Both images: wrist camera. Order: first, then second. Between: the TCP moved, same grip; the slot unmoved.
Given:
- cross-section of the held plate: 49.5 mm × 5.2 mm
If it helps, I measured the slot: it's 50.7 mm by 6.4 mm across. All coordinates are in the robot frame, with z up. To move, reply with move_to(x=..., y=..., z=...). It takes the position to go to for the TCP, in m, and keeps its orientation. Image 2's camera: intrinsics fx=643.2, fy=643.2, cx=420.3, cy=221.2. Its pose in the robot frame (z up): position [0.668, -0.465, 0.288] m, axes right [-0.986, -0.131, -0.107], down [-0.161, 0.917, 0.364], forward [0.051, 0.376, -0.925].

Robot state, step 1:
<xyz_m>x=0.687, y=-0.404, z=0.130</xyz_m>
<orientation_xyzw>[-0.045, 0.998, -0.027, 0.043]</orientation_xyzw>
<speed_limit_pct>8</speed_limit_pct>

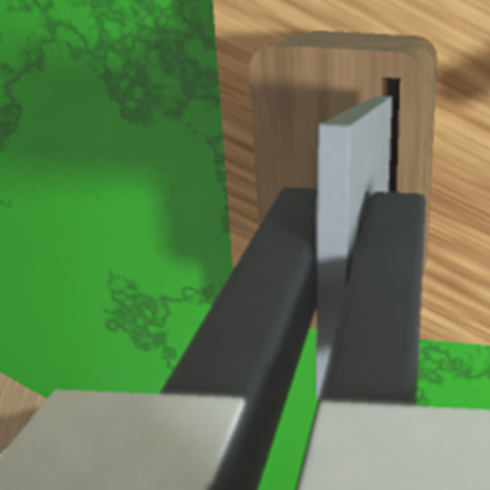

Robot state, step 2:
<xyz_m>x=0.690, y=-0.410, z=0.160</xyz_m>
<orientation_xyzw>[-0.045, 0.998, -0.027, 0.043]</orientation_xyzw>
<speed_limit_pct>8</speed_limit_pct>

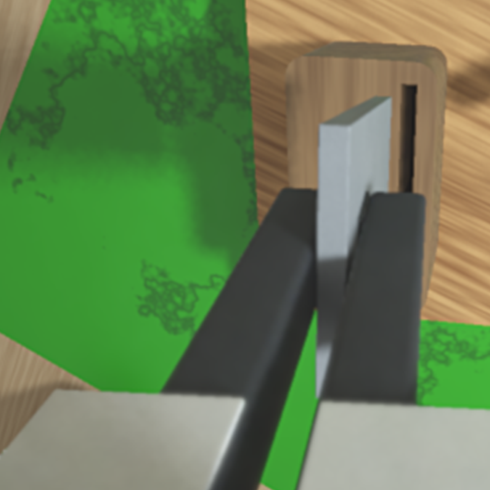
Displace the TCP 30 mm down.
move_to(x=0.690, y=-0.410, z=0.130)

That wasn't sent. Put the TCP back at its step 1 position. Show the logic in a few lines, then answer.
Now at x=0.690, y=-0.410, z=0.160
Move by x=-0.003, y=0.006, z=-0.030
x: 0.690 - 0.003 = 0.687
y: -0.410 + 0.006 = -0.404
z: 0.160 - 0.030 = 0.130
=> move_to(x=0.687, y=-0.404, z=0.130)
